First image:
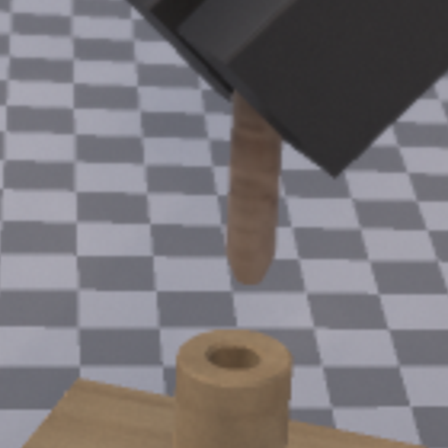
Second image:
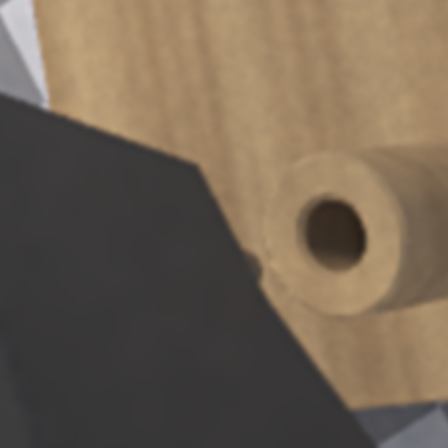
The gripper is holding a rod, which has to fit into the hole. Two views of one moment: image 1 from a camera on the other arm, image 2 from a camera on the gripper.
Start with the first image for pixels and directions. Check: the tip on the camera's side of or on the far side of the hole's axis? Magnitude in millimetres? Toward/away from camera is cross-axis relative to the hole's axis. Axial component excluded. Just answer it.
1.5 mm to the camera's side
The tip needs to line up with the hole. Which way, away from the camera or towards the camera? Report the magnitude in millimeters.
1.5 mm away
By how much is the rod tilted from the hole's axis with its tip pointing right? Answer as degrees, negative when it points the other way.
0.0
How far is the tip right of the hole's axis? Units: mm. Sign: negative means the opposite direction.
0.9
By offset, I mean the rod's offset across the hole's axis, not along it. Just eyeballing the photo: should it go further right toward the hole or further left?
It should go further left.
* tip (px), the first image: (249, 278)
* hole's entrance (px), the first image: (235, 355)
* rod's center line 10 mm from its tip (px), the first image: (254, 188)
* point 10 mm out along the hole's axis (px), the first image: (240, 270)
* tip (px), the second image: (245, 270)
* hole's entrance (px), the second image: (332, 236)
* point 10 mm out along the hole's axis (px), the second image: (255, 248)
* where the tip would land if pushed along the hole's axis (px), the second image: (321, 257)
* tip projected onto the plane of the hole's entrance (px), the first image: (244, 362)
